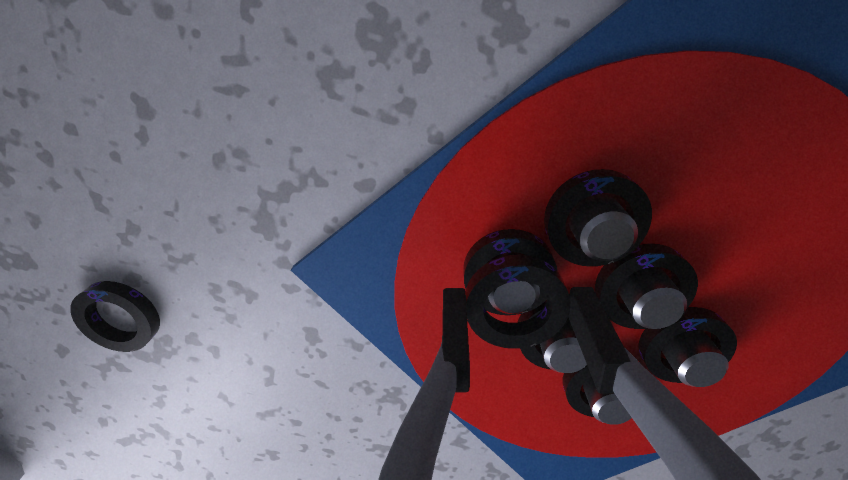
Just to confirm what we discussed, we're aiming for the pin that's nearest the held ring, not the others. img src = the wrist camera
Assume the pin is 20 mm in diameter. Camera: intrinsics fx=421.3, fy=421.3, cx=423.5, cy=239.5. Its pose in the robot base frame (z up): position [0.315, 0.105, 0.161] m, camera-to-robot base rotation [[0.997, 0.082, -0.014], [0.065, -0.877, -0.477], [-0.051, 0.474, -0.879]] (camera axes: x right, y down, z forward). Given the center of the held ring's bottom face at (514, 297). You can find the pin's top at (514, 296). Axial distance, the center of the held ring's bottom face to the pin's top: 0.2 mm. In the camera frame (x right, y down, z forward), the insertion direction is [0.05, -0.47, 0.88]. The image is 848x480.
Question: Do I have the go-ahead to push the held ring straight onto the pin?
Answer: Yes. It's lined up and straight, so slide it straight on.

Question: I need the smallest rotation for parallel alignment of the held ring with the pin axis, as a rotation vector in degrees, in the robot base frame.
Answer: [0, 0, 0]

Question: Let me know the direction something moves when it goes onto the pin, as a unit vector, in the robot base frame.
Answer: [0.00, 0.00, -1.00]

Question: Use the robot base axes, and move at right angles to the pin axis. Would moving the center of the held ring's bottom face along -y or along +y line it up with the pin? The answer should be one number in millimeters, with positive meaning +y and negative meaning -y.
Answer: 0.0
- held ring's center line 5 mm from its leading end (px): (516, 304)
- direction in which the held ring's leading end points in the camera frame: [0.05, -0.47, 0.88]
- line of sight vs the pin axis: 37 deg
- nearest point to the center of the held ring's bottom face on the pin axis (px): (514, 297)
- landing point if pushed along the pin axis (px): (514, 296)
